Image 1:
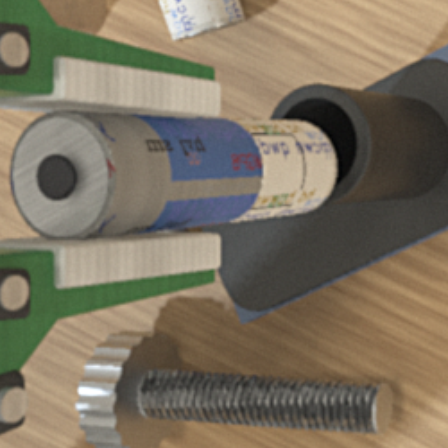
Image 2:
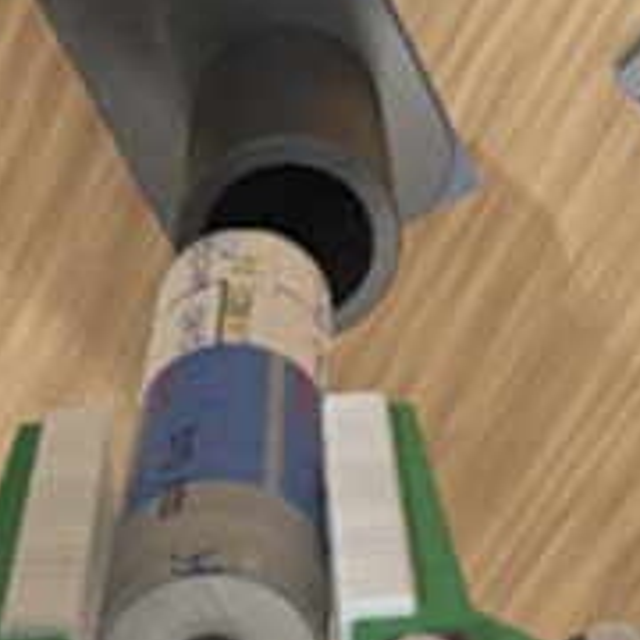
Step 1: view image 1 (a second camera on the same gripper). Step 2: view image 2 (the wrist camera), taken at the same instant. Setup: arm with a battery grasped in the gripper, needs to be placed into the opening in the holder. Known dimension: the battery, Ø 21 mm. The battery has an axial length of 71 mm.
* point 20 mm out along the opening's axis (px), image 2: (288, 312)
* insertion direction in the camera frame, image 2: [-0.06, -0.29, 0.96]
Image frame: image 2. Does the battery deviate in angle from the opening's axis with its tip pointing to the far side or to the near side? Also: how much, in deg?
0.9° to the near side
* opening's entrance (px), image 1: (315, 144)
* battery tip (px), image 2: (244, 307)
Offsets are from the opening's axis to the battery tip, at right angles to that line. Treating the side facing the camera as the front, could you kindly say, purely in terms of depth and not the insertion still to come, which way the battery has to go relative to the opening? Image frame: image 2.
Toward the front
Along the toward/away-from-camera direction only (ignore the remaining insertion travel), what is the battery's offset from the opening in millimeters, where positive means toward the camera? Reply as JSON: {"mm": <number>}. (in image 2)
{"mm": -3}
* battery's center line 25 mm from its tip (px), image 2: (235, 409)
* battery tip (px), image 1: (296, 167)
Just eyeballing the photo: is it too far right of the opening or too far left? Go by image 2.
It's too far left.
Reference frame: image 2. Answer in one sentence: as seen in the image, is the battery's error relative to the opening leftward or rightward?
Its error is leftward.
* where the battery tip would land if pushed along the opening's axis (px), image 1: (325, 167)
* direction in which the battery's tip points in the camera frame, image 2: [-0.04, -0.30, 0.95]
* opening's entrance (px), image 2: (288, 244)
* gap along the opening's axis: 13 mm
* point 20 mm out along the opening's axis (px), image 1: (268, 142)
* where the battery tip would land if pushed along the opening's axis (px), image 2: (246, 264)
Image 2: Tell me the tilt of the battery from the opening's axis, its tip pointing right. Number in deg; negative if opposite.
+1.2
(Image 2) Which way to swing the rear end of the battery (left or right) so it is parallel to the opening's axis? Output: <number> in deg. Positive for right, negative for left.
+1.2
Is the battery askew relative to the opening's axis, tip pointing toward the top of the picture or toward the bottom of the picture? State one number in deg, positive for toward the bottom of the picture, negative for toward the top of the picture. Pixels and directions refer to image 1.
-1.3
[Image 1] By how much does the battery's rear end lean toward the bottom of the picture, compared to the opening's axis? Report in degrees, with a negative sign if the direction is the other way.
+1.3
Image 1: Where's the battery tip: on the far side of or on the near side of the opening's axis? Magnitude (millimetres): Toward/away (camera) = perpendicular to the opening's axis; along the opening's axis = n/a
3 mm to the near side
